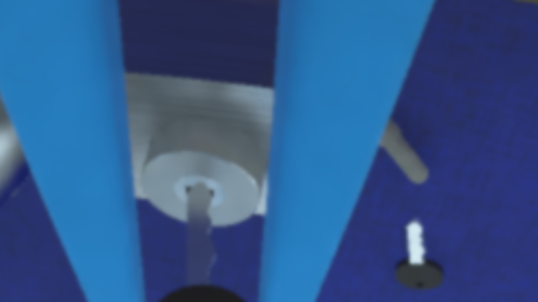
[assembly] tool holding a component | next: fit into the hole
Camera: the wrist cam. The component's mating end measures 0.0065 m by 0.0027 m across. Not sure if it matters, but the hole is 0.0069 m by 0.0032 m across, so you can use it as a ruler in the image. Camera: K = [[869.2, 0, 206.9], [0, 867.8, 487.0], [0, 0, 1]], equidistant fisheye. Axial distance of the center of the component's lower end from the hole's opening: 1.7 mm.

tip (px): [200, 186]
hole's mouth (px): [199, 191]
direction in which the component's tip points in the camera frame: [-0.01, -0.93, 0.38]
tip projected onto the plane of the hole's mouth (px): [202, 181]
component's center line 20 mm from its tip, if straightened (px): [184, 256]
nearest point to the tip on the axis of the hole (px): [198, 197]
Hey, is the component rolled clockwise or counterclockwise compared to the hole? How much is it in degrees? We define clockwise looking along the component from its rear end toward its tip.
Hard to tell from this view: probably between 9° clockwise and 24° counterclockwise. I'd look again from closer, or from another side.
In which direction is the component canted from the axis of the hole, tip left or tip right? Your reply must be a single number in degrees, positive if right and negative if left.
-10
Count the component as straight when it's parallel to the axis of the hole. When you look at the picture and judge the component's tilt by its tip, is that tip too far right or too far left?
The tip is too far left.
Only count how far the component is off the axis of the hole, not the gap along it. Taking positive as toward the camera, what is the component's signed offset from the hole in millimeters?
+4.4 mm
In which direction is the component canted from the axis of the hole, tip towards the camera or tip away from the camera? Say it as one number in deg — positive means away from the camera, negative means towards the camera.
7
